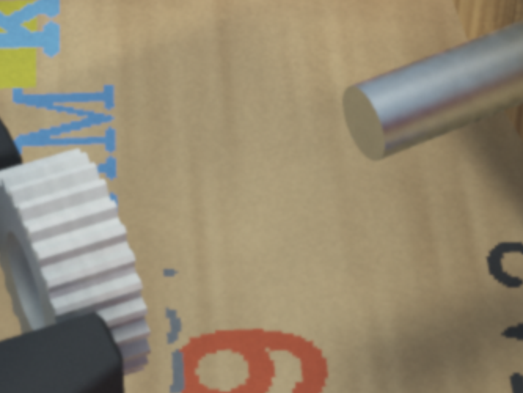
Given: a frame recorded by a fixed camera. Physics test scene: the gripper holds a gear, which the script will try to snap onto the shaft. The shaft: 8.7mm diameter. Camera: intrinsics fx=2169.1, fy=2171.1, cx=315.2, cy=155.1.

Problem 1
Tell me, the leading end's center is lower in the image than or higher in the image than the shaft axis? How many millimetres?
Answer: lower, 3.5 mm
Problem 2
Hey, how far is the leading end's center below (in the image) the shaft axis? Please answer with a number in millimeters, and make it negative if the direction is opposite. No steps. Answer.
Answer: 3.5
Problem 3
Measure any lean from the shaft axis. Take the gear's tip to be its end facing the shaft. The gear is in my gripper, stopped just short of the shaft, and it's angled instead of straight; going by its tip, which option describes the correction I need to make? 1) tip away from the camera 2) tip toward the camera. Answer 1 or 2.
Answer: 1
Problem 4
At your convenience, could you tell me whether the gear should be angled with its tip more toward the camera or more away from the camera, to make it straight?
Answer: Away
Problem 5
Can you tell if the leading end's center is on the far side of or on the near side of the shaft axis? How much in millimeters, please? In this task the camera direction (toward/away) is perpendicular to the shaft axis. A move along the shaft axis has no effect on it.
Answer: 0.0 mm
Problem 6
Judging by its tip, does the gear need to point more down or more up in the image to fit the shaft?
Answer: up
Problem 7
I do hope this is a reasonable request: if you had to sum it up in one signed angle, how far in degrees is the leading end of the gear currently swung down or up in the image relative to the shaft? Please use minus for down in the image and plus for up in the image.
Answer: -4°
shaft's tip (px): [363, 123]
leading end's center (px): [108, 259]
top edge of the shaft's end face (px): [348, 86]
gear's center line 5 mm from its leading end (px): [62, 273]
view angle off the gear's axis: 78°
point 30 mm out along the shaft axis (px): [117, 219]
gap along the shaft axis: 32.5 mm
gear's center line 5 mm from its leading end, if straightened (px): [64, 277]
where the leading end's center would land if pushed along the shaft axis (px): [375, 153]
